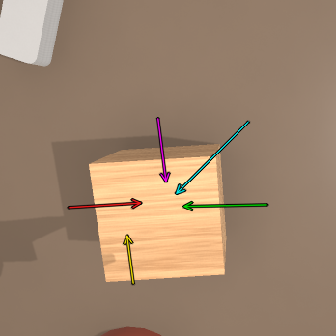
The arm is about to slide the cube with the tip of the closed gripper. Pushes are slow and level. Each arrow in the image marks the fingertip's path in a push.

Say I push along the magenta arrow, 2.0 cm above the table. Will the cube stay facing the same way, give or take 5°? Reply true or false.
true

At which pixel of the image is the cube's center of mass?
(168, 206)

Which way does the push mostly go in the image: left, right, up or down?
down
